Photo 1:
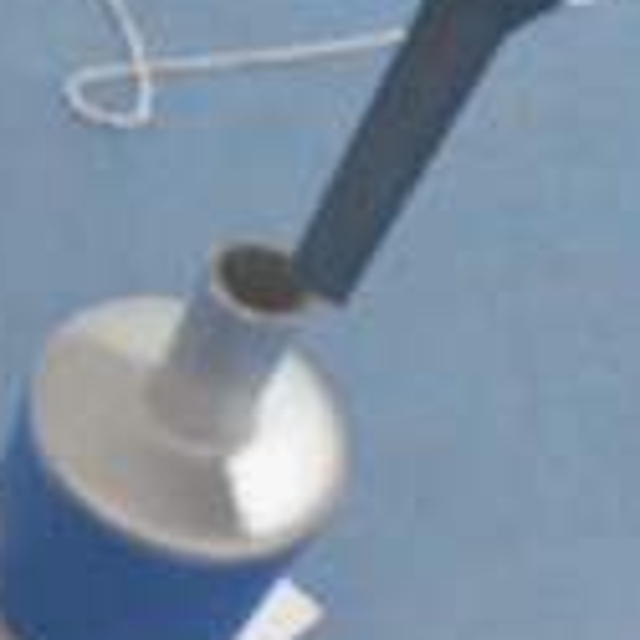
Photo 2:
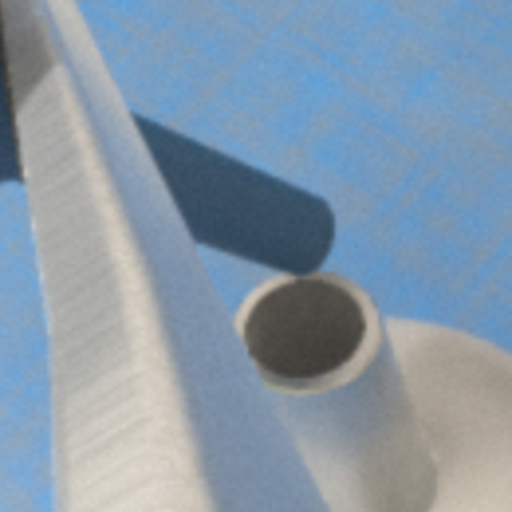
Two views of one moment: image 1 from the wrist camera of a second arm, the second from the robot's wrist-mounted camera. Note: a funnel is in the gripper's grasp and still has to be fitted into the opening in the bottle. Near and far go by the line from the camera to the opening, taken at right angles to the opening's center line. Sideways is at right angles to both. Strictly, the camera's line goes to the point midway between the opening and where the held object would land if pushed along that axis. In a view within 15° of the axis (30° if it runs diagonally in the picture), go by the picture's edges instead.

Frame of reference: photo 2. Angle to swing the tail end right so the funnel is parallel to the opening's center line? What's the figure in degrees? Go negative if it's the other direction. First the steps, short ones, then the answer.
Leading end at [304, 235]
30 mm back along its center line: [81, 147]
If it were straight, that would be at [226, 31]
The difference has a component of 177.6 px left
At about 10.05 px/mm, that's 177.6 / 10.05 = 17.7 mm
Its tail end leans asin(17.7 / 30) = 36° that way, so its leading end points right
Answer: +36
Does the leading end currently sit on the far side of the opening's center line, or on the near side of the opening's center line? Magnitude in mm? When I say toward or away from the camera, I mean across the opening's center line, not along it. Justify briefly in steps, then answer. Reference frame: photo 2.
Photo 2: leading end at [304, 235], opening at [303, 327]
Photo 1: leading end at [311, 292], opening at [262, 278]
Let g be the gap along the axis, d the offset away from photo 2's camera, and s the offset to the right in photo 2
s ≈ 3.6 mm
In photo 2 it looks 8.8 mm out along the axis: 0.64 g + 0.77 d - 0.01 s = 8.8
In photo 1 it looks 1.0 mm out along the axis: 0.77 g - 0.1 d - 0.63 s = 1.0
Solving: g = 5.2 mm, d = 7.2 mm
Answer: 7.2 mm to the far side
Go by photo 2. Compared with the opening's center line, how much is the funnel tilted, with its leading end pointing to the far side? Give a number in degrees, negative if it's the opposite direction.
+6
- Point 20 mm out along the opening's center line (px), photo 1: [321, 165]
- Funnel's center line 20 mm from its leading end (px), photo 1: [391, 149]
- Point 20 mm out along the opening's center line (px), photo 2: [252, 198]
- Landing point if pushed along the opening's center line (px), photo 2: [316, 267]
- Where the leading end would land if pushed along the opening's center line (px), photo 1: [296, 320]
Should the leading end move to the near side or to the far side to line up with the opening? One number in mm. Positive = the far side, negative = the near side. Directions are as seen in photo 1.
+4.6
